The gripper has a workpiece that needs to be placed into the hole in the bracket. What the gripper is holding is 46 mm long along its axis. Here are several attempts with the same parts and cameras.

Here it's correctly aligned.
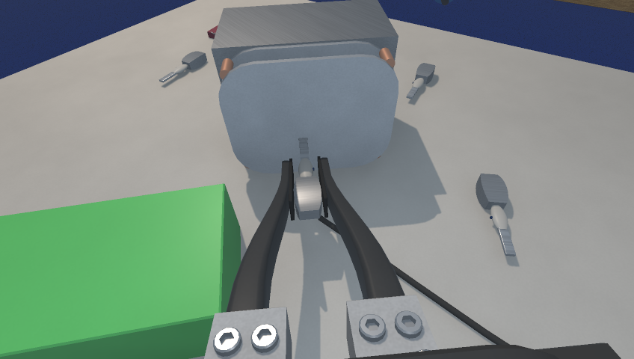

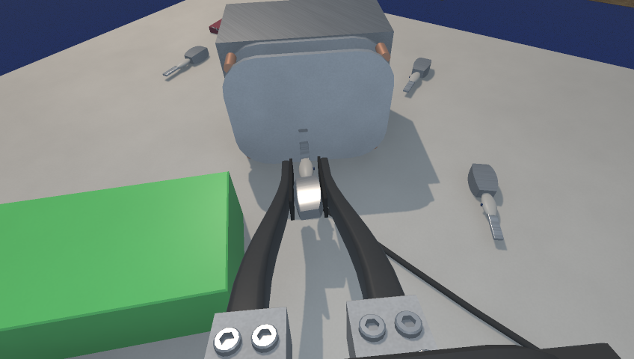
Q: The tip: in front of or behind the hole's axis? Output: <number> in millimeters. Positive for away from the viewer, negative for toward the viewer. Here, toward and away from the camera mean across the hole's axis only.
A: -1.7

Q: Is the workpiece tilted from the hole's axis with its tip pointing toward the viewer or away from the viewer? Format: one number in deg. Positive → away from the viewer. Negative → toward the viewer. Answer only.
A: 1

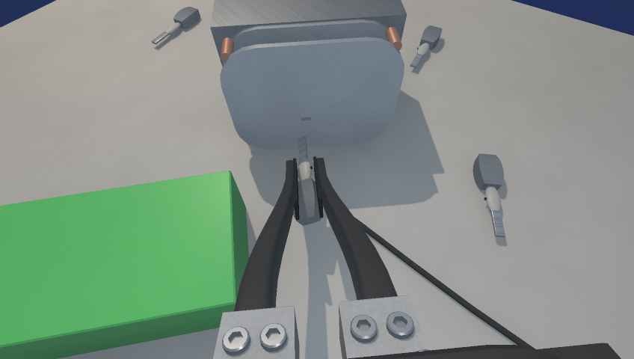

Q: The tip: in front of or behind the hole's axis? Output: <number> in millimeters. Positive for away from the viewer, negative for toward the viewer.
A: 2.6

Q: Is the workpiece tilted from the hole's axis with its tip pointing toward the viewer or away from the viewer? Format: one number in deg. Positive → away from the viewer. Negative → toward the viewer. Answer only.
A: 0

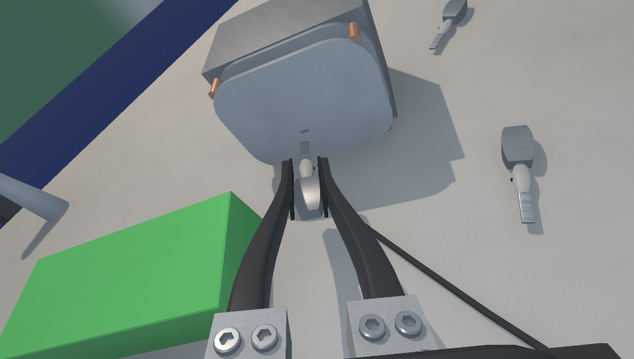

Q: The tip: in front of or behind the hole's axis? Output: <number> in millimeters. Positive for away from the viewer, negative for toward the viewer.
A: -2.3

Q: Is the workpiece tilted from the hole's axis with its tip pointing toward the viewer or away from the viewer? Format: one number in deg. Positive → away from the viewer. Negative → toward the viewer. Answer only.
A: 6

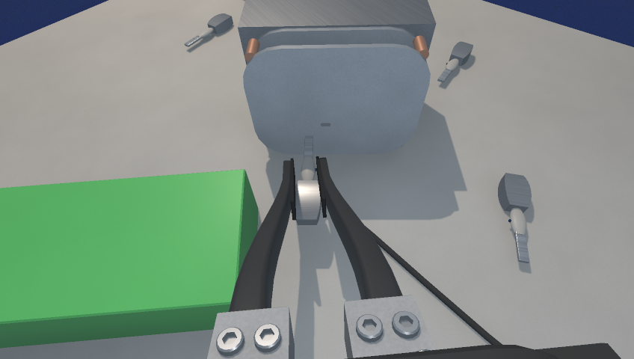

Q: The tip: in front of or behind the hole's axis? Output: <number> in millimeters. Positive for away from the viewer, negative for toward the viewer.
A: 2.0

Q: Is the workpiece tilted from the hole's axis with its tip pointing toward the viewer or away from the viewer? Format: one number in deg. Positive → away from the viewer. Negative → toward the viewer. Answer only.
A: -6

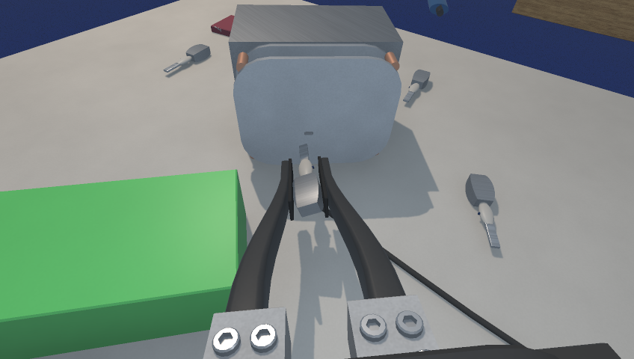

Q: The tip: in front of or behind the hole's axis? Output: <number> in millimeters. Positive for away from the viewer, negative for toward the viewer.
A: -2.2

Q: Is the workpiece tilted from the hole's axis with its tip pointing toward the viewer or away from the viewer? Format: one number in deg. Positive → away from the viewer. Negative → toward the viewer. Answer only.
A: 7
